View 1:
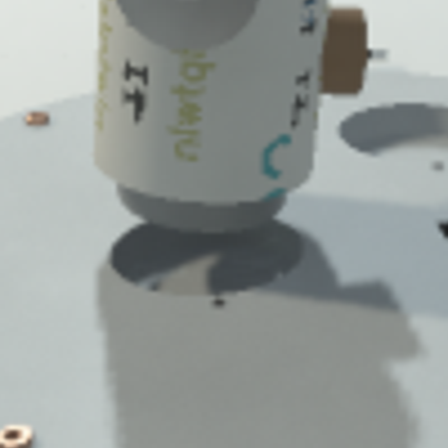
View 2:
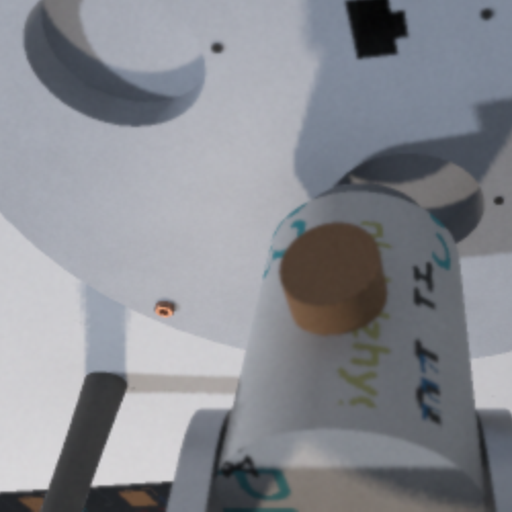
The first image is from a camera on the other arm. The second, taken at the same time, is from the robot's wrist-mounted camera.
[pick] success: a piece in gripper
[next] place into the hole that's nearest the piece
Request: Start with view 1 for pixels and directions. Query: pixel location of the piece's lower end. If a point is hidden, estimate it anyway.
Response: x=201, y=198
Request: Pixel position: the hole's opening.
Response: x=208, y=249
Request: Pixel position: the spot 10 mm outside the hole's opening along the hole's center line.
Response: x=205, y=194
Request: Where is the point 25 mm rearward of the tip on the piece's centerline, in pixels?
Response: x=212, y=56
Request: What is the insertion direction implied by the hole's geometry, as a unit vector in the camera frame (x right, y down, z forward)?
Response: [-0.03, 0.93, 0.37]
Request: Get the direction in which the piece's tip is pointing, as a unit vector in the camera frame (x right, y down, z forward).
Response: [-0.13, 0.93, 0.33]
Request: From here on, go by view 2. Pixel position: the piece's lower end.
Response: x=365, y=233
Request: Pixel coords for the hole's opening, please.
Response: x=406, y=208
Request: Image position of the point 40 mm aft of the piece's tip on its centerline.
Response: x=351, y=452
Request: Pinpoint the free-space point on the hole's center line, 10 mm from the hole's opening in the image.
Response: x=408, y=250
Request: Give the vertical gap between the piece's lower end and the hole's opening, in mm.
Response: 5.3 mm
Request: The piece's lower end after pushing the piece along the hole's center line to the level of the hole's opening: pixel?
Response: x=365, y=212
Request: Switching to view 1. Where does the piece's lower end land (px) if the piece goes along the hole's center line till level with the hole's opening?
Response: x=202, y=227
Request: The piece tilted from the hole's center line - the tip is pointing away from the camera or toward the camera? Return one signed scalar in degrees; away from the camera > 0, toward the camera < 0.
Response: -1
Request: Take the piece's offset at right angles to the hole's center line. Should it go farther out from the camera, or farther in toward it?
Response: Farther in toward the camera, 8.5 mm.
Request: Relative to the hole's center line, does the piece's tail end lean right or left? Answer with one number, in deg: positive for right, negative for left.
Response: 6
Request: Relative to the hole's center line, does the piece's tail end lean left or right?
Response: Right
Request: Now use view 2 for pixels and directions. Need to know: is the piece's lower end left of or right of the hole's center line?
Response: Left
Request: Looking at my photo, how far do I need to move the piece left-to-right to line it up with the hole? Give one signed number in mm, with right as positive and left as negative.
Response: +8.4 mm
